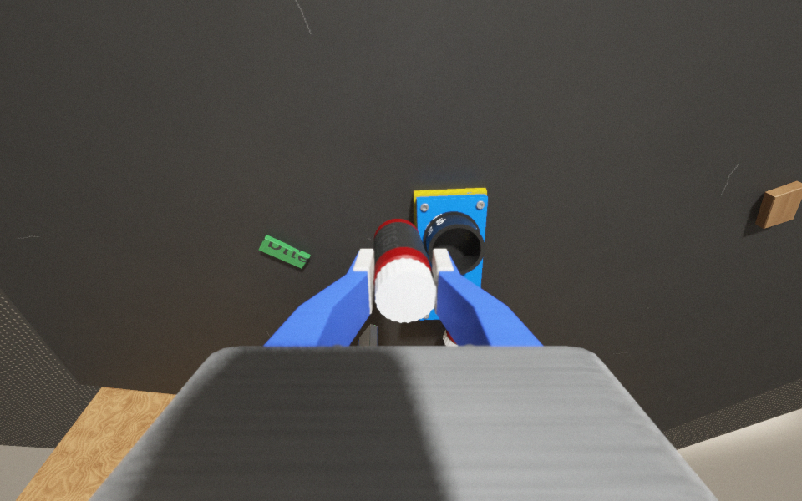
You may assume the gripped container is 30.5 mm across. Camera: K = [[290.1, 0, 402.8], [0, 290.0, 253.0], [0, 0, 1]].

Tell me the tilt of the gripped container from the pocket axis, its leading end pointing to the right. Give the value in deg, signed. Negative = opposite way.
-4
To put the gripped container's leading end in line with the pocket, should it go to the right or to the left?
Right
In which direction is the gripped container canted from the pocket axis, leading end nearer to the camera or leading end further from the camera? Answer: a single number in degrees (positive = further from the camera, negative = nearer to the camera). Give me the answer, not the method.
-3
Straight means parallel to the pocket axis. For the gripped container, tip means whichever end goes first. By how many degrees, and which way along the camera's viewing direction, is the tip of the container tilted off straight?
3° toward the camera
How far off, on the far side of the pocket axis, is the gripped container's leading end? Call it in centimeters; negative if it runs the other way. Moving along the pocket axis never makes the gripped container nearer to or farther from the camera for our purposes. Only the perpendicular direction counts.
-2.2
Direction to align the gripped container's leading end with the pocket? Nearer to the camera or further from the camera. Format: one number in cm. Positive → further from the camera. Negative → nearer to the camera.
2.2
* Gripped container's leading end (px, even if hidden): [396, 239]
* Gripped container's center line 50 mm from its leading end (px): [403, 279]
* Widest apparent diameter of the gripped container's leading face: 40 px
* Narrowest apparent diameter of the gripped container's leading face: 36 px
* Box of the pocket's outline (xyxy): [432, 228, 480, 272]
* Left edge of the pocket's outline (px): [432, 255]
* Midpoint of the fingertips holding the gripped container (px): [403, 270]
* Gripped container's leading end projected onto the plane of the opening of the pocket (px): [396, 234]
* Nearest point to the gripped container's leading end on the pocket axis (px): [458, 255]
